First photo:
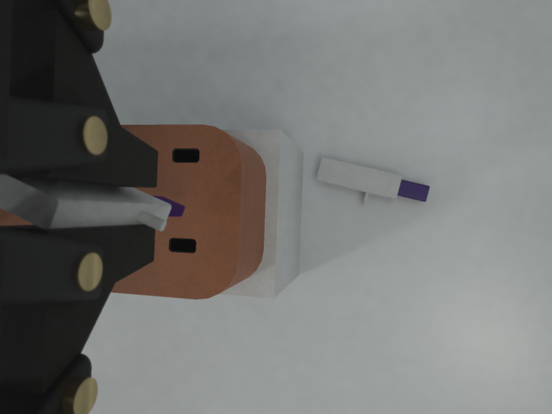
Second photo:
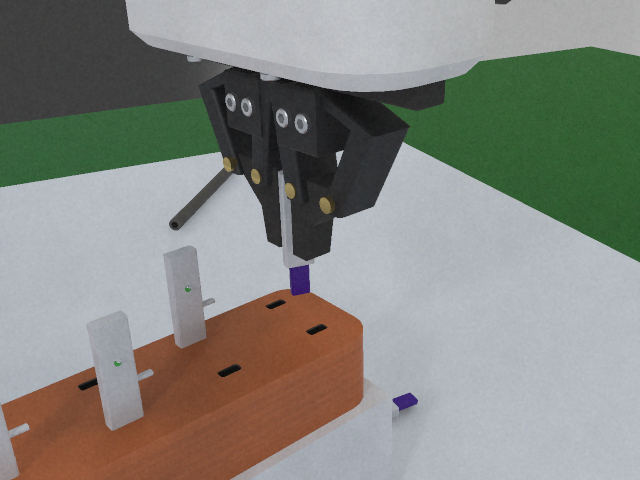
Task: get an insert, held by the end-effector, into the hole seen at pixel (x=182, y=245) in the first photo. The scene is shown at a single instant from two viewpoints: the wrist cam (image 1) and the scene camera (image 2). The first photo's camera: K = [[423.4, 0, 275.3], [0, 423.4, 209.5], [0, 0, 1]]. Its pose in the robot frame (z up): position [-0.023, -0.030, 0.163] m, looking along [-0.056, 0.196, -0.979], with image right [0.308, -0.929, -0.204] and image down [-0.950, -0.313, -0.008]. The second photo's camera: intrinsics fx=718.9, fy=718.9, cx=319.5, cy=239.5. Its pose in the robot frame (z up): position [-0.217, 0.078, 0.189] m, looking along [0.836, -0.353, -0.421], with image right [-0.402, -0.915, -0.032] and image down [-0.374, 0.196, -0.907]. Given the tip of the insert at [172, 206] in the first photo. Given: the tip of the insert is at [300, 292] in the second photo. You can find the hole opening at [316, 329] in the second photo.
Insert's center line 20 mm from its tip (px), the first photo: [118, 204]
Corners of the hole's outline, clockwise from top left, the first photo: [170, 239], [195, 240], [194, 251], [170, 250]
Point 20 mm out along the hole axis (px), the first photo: [137, 253]
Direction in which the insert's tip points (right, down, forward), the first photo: [0.20, 0.01, 0.98]
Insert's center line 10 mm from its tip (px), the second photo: [298, 263]
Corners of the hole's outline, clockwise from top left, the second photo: [306, 331], [321, 324], [327, 327], [311, 334]
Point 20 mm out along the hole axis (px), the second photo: [314, 271]
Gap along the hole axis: 0.0088 m
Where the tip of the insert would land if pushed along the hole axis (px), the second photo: [301, 316]
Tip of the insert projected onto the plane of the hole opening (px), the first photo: [188, 207]
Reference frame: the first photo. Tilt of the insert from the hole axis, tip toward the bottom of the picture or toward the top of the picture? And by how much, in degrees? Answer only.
0°
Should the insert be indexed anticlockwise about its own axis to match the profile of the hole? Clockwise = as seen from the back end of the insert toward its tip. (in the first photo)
Yes
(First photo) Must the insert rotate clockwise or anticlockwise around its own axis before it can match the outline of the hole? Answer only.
Anticlockwise
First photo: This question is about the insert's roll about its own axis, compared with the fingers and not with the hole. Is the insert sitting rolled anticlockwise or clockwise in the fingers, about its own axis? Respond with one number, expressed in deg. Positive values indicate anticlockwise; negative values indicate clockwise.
-20
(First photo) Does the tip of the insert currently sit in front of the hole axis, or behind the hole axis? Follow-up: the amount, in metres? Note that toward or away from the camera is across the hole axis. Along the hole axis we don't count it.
0.0022 m in front
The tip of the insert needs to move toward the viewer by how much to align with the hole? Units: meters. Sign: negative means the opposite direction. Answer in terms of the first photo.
-0.0022
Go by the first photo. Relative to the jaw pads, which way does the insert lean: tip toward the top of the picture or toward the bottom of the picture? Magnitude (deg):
0°
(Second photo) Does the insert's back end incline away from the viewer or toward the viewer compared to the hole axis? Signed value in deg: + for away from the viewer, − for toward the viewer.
0
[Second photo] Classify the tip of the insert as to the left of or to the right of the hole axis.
Left
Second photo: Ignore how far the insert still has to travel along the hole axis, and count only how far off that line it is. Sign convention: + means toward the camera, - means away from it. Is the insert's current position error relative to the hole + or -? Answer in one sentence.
The error is -.
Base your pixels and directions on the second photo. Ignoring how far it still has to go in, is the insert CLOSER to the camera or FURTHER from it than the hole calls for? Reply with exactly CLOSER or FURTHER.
FURTHER
